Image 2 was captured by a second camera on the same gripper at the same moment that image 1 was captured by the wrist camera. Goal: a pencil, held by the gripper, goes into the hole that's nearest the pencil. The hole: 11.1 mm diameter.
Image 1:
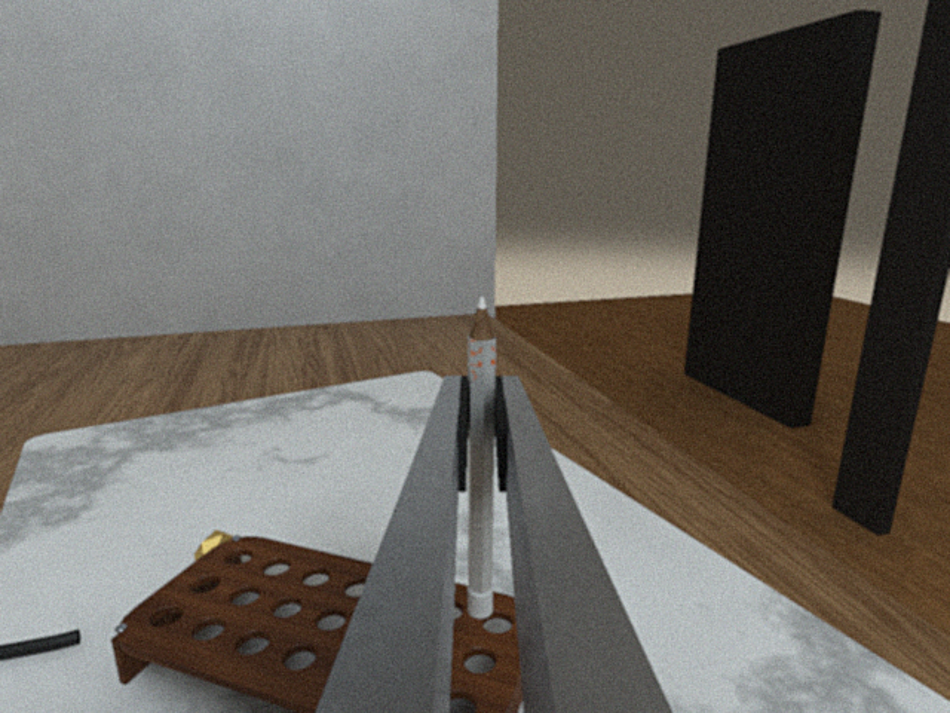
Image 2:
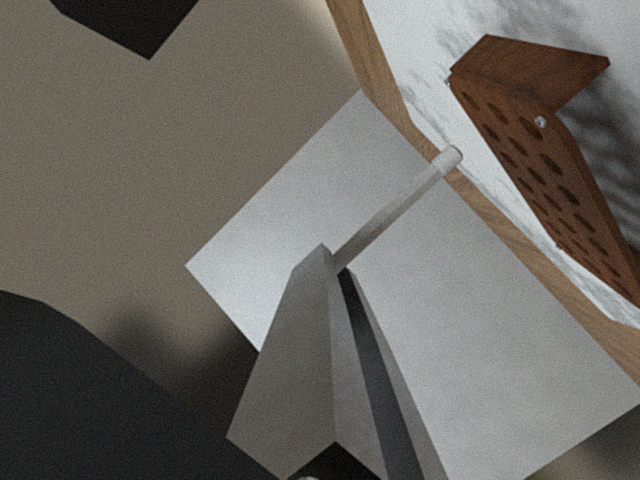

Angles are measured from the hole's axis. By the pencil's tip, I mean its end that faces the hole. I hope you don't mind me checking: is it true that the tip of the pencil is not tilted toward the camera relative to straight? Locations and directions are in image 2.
Yes
